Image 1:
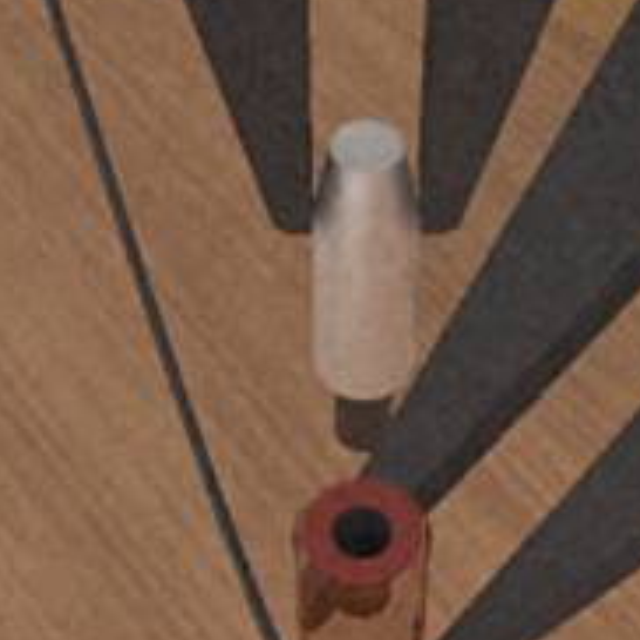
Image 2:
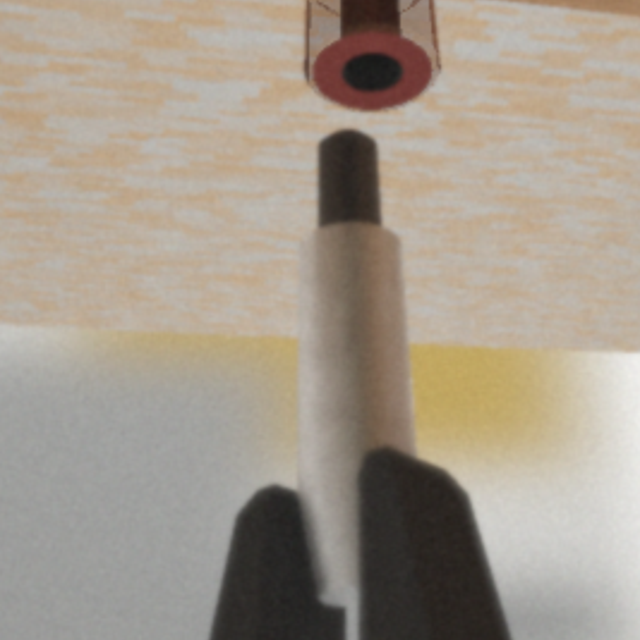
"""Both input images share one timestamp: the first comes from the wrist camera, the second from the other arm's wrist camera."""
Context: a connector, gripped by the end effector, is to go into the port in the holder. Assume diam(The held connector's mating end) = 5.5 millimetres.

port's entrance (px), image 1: (361, 532)
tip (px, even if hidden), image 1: (362, 433)
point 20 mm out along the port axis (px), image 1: (363, 405)
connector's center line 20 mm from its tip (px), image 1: (364, 293)
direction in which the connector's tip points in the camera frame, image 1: [0.00, 0.65, 0.76]
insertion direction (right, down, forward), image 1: [0.00, 0.66, 0.75]
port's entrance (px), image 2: (372, 72)
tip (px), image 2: (347, 141)
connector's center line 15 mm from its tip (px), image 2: (352, 293)
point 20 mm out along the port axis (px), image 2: (378, 248)
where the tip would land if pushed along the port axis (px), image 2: (346, 53)
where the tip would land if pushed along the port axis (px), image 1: (361, 498)

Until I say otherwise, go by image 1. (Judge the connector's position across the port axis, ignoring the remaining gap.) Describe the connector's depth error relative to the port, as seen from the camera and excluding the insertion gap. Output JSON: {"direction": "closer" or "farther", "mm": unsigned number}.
{"direction": "farther", "mm": 4}

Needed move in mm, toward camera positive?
4 mm

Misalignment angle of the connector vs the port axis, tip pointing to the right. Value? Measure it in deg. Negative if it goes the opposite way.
0
